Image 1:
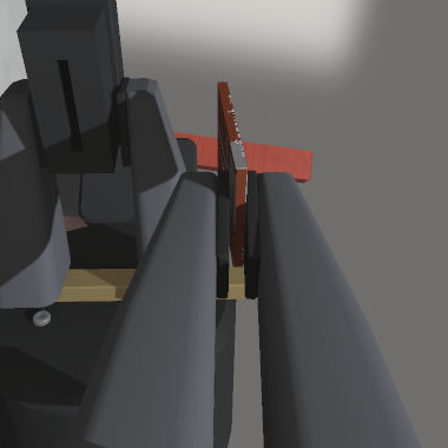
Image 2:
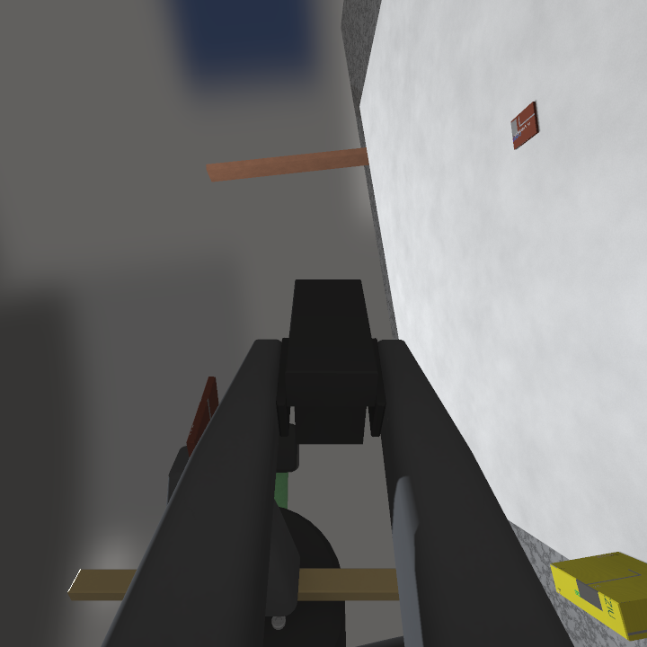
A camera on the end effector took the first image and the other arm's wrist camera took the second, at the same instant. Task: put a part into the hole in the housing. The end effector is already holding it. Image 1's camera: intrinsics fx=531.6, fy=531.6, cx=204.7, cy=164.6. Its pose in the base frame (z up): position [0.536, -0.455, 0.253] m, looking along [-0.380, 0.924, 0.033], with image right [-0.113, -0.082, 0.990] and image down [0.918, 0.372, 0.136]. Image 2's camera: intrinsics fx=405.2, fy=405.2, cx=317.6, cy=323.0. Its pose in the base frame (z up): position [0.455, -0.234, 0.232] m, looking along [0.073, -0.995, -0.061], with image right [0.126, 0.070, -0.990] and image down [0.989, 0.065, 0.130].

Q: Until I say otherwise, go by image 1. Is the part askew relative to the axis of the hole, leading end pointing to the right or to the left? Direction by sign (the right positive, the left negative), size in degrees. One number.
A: -3
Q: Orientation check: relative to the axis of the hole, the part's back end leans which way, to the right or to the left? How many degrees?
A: right, 3 deg
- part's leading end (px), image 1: (221, 128)
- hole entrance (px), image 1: (70, 109)
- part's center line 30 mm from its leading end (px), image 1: (238, 214)
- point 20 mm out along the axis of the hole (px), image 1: (51, 162)
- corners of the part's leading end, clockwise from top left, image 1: (217, 81), (226, 81), (225, 170), (217, 170)
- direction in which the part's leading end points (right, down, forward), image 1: [-0.08, -0.58, 0.81]
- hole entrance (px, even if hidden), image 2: (328, 389)
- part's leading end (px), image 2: (202, 406)
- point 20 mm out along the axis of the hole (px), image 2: (327, 438)
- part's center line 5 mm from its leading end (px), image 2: (204, 418)
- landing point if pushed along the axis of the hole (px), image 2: (200, 399)
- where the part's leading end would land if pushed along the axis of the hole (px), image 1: (221, 121)
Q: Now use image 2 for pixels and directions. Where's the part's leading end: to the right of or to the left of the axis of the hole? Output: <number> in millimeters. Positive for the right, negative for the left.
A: -34.8
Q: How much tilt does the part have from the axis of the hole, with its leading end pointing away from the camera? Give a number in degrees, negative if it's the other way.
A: -3
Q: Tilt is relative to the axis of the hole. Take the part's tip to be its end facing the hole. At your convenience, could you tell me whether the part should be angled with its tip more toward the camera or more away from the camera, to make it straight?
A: Away
